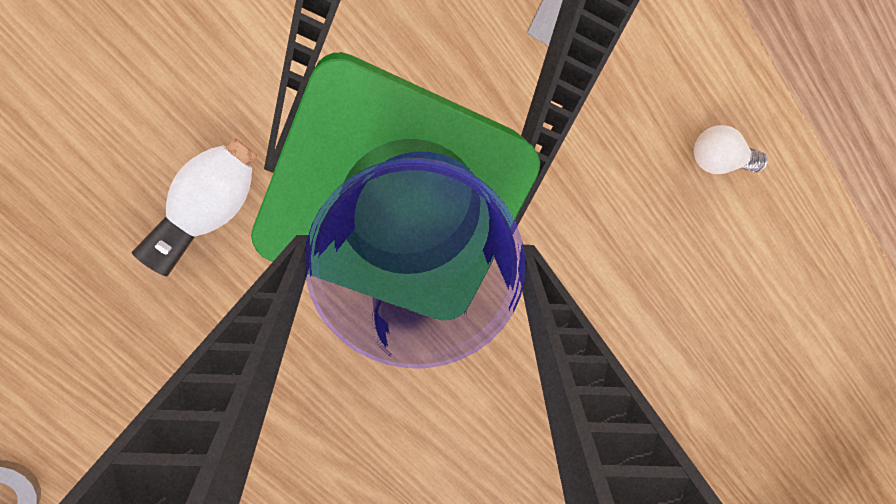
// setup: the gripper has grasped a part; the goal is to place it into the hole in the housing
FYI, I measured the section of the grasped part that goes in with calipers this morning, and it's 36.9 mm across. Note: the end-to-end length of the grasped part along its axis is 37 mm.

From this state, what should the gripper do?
Swing the part's rear end 7° right and 7° farther from the camera, pivoting on its leading end. Move the part 2.1 mm left. Then guide it straight in.
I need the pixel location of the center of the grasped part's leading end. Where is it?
[422, 222]
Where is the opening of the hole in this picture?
[410, 209]
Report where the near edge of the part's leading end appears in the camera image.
[404, 153]
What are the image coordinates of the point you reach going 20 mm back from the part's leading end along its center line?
[418, 245]
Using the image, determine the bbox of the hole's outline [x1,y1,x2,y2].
[338, 139, 480, 273]
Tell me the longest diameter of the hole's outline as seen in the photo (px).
142
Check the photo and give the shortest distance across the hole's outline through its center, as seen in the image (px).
134
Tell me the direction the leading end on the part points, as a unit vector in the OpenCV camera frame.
[0.00, -0.31, 0.95]
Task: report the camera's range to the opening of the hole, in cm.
17.5 cm
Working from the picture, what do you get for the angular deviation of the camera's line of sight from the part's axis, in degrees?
16
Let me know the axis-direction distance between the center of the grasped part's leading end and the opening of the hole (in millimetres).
10.2
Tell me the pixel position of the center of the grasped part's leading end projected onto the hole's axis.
[413, 222]
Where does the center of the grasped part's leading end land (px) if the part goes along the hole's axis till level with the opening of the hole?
[418, 209]
